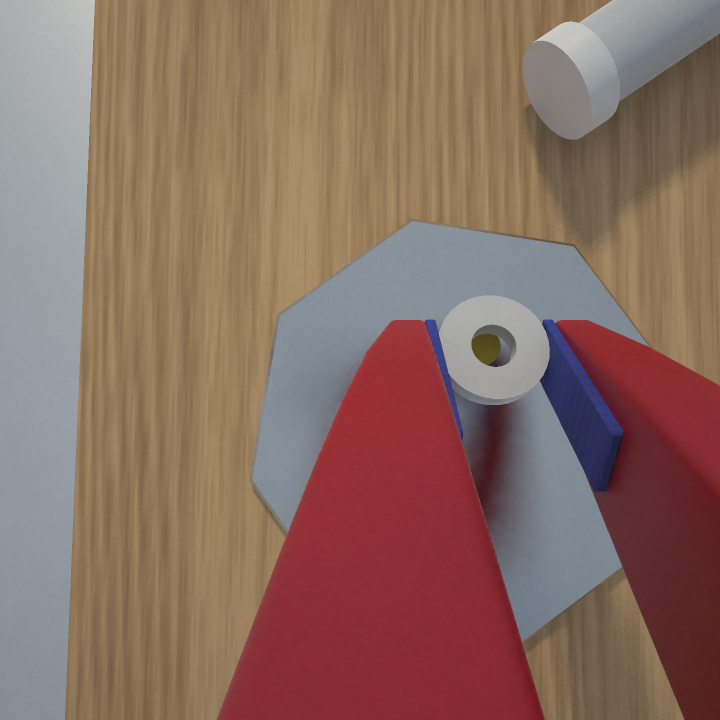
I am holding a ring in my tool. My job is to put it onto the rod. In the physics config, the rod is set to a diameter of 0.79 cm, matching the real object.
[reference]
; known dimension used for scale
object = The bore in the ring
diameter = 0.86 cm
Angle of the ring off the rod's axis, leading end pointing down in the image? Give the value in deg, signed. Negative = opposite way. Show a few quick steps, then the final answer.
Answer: Leading end at [488, 353]
10 mm back along its center line: [500, 334]
If it were straight, that would be at [500, 350]
The difference has a component of 16.1 px up in the image
At about 5.52 px/mm, that's 16.1 / 5.52 = 2.9 mm
Its back end leans asin(2.9 / 10) = 17° that way, so its leading end points down in the image
Final answer: +17

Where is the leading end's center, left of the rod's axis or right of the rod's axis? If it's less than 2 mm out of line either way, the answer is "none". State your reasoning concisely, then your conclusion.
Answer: Leading end at [488, 353], rod at [481, 346]
Gap along the axis ≈ 4.0 mm
Pushed straight on, it lands at [484, 355]
Its miss has a component of 2.7 px right
Scale that way ≈ 4.89 px/mm
Offset = 2.7 / 4.89 = 0.6 mm
Final answer: none

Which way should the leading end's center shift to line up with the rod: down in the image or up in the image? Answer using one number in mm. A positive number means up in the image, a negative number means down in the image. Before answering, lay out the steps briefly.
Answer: Leading end at [488, 353], rod at [481, 346]
Gap along the axis ≈ 4.0 mm
Pushed straight on, it lands at [484, 355]
Its miss has a component of 8.8 px down in the image
Scale that way ≈ 4.88 px/mm
Offset = 8.8 / 4.88 = 1.8 mm
Final answer: +1.8
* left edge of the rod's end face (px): [462, 346]
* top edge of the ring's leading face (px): [484, 305]
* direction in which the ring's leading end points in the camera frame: [-0.01, 0.34, 0.94]
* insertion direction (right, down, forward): [0.00, 0.05, 1.00]
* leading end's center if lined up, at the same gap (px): [485, 344]
